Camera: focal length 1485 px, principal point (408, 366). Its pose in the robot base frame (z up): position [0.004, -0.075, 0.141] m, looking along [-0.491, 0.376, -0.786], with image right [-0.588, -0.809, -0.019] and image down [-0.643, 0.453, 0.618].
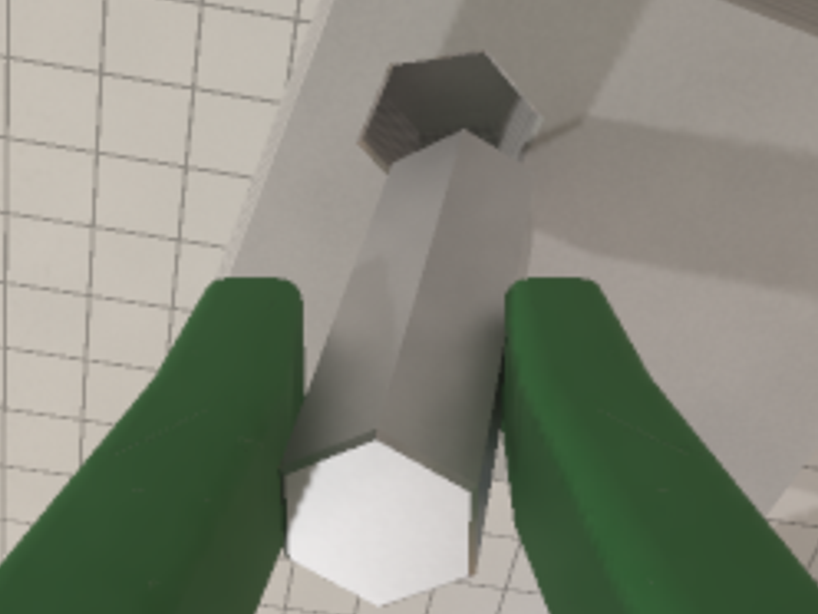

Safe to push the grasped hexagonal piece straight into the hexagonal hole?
No. Swing the grasped hexagonal piece's rear end 7° to the right and 5° away from the viewer, pivoting on its tip. Roll it 22° clockwise, as seen from its rear end. Shift the grasped hexagonal piece 1.4 mm to the left and 3.9 mm toward the viewer. Then slide it straight in.
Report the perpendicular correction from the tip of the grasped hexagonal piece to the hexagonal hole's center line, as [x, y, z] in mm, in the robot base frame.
[4.0, -1.0, 0.0]
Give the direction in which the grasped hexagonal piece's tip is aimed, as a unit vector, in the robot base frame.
[-0.15, -0.05, -0.99]
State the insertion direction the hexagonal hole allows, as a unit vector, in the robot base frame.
[0.00, 0.00, -1.00]
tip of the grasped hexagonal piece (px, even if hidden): (463, 202)
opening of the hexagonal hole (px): (449, 130)
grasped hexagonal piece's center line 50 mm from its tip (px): (391, 474)
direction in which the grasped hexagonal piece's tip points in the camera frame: [0.15, -0.54, 0.83]
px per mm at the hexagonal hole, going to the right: 8.8
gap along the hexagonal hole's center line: 9.2 mm
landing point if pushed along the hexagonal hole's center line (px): (462, 160)
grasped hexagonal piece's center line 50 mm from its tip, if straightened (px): (469, 521)
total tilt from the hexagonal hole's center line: 9°
